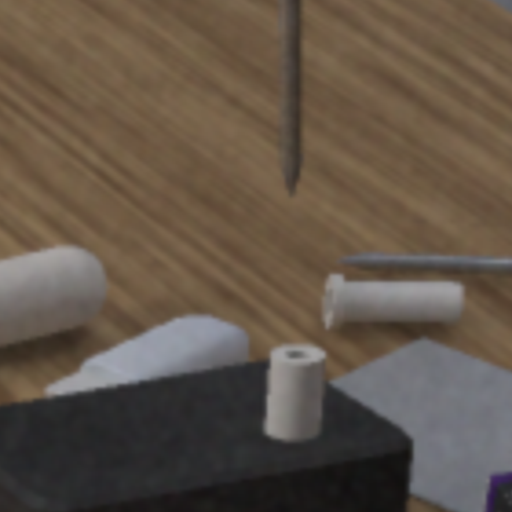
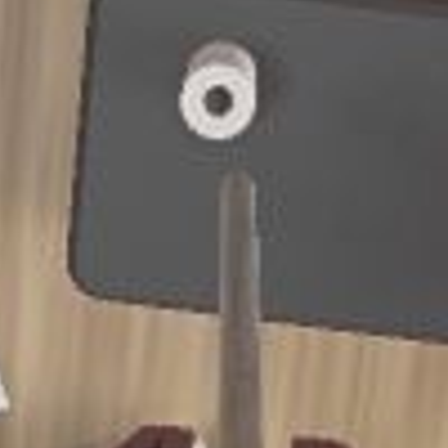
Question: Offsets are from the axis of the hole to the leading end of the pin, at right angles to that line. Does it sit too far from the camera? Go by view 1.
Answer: No.
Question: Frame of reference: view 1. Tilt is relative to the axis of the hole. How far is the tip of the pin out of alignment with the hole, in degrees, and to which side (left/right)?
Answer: 4 degrees, right
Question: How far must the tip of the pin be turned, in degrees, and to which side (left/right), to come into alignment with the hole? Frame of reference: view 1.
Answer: 4 degrees, left
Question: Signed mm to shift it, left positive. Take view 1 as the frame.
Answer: -2.9 mm
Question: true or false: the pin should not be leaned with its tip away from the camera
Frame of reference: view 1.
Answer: false
